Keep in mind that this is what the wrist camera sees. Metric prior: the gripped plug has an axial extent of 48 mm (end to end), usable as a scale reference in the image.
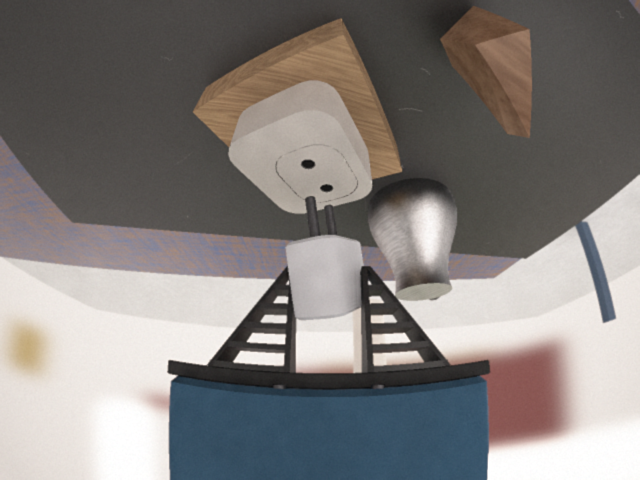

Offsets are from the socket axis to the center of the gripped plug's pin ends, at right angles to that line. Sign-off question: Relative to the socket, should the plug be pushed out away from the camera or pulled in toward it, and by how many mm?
In toward the camera, 2 mm

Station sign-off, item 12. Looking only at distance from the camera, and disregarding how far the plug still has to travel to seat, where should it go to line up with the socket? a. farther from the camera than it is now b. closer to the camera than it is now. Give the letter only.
b

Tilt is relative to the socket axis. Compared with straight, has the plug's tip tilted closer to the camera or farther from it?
Closer to the camera.

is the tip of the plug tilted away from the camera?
no

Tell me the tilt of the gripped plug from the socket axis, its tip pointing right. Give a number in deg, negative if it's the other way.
-9

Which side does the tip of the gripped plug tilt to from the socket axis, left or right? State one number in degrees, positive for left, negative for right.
9

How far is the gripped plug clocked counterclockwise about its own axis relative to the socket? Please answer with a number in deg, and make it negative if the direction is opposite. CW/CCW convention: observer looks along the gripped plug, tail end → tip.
0

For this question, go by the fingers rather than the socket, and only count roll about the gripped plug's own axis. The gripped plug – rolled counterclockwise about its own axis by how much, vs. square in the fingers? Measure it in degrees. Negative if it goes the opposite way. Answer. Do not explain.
24

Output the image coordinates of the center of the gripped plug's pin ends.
(319, 201)

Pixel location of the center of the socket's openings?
(317, 176)

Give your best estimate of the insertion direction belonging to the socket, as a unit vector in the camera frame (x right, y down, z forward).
[0.00, -0.89, 0.46]

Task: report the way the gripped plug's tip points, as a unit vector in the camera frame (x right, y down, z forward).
[-0.14, -0.98, 0.13]

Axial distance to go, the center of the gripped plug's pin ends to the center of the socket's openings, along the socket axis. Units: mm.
13 mm

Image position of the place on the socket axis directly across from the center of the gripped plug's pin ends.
(317, 199)

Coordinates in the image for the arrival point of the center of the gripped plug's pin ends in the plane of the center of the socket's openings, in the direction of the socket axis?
(320, 179)

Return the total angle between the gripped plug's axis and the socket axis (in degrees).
21°

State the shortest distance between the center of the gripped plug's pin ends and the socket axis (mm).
2 mm
